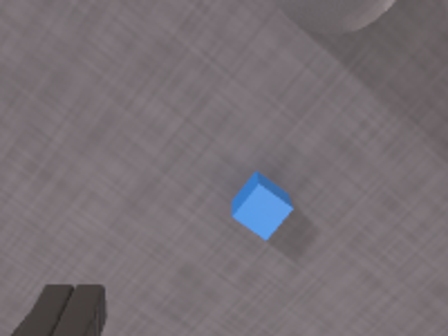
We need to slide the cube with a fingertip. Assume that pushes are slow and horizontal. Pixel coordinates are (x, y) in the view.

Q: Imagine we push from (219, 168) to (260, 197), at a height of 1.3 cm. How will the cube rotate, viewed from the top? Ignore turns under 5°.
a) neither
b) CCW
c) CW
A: c
